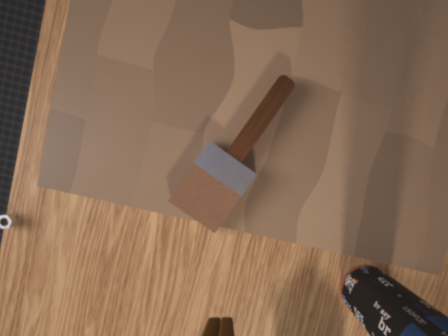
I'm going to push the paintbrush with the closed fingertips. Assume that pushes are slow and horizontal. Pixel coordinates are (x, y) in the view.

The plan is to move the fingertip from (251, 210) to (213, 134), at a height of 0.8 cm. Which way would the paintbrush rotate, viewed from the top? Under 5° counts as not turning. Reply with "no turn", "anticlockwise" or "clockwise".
clockwise
